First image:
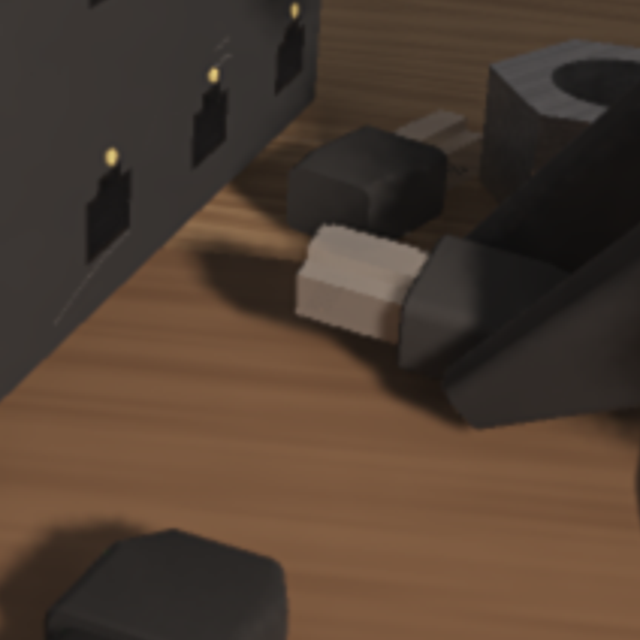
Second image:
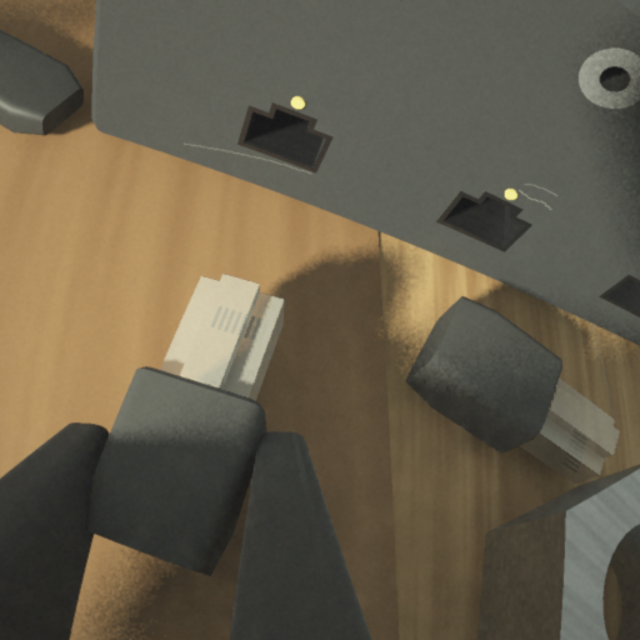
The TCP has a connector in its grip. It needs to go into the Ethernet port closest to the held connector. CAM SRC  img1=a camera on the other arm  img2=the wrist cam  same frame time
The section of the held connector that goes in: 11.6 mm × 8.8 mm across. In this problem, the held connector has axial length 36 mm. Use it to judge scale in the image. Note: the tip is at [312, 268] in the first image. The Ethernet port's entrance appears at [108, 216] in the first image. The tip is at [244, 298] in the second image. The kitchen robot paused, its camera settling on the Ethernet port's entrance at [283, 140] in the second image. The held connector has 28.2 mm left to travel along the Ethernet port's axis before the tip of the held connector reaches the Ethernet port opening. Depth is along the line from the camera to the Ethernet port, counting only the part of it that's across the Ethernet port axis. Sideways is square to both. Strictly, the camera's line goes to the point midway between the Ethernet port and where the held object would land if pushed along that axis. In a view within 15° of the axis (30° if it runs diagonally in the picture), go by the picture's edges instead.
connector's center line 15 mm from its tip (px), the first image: [419, 299]
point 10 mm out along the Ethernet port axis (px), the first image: [177, 230]
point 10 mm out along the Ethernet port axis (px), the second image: [265, 183]
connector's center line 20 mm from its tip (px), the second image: [191, 434]
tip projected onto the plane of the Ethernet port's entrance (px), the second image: [295, 158]
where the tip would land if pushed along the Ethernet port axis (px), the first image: [117, 228]

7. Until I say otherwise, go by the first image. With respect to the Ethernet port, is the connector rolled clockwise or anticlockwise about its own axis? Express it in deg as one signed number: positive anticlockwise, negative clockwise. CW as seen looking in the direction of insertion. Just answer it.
13

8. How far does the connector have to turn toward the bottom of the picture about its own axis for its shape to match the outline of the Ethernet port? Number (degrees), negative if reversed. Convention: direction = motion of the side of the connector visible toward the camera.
-13

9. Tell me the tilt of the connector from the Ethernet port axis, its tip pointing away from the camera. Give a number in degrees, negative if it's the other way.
1

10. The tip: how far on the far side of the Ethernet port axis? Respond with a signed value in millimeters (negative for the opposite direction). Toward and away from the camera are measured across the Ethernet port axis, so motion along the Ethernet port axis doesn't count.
3.8

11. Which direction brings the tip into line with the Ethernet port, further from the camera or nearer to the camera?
nearer

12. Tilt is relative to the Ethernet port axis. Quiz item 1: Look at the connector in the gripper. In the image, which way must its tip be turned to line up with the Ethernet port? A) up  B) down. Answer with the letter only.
B

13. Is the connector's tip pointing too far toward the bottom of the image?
No
